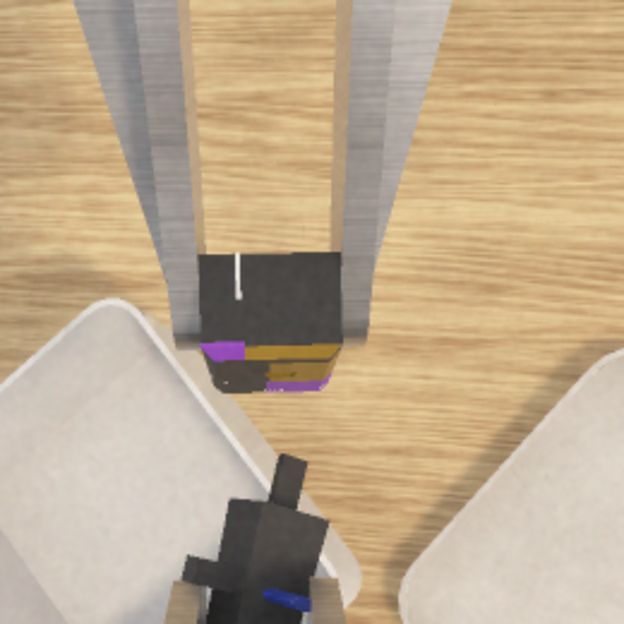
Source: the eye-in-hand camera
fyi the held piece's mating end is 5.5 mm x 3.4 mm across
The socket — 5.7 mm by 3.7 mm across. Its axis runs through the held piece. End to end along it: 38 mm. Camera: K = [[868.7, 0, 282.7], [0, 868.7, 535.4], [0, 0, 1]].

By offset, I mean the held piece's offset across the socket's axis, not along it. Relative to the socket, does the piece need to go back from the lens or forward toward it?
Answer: Forward toward the lens, 6.4 mm.
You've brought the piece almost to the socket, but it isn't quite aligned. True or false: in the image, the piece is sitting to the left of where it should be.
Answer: False
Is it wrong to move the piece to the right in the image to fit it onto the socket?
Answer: Yes
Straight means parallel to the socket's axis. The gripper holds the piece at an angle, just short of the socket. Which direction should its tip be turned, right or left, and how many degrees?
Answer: Left, 14.8 degrees
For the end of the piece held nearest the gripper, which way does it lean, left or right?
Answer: left
